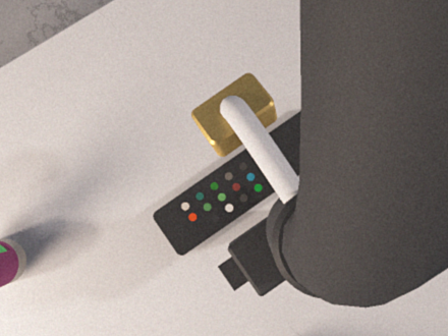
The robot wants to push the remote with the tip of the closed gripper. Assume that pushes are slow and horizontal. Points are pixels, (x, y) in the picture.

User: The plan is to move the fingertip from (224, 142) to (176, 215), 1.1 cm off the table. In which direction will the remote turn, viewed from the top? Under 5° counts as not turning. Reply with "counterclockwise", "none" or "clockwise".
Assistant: counterclockwise
